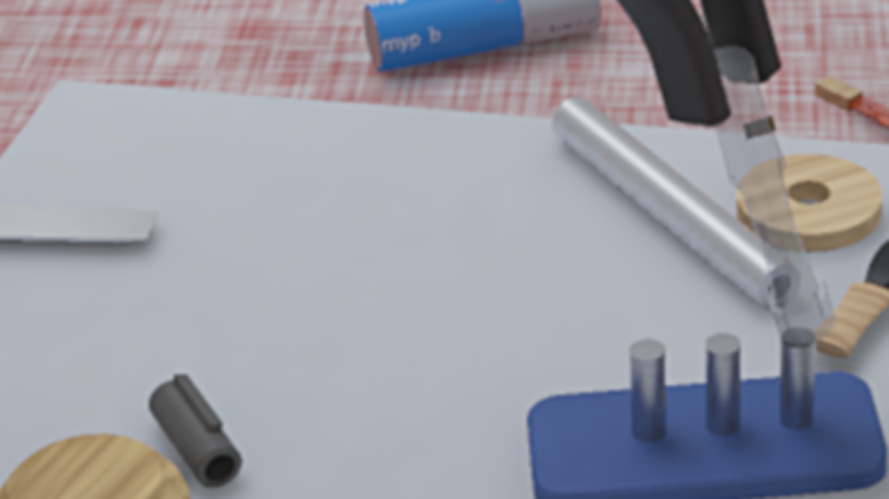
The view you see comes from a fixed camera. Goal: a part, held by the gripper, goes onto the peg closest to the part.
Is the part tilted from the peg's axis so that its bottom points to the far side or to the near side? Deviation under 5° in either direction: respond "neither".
Far side
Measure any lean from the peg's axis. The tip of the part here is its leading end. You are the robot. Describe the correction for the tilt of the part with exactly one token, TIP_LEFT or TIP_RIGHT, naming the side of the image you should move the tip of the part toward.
TIP_LEFT
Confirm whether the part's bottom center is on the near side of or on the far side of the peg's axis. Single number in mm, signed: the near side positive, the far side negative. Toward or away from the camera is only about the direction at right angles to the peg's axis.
0
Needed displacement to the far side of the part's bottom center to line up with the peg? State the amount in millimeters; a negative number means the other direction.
0
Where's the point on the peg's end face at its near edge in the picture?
(797, 348)
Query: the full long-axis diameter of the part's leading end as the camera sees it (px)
60
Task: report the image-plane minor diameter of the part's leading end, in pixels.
41
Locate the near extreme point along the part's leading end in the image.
(807, 345)
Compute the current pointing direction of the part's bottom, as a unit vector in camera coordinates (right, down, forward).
[0.22, 0.76, 0.62]
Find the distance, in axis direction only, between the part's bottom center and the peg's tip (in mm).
4
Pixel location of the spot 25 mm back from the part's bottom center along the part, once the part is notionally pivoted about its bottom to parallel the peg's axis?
(807, 236)
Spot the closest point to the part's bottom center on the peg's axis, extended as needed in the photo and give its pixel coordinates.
(798, 324)
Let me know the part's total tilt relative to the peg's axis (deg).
17
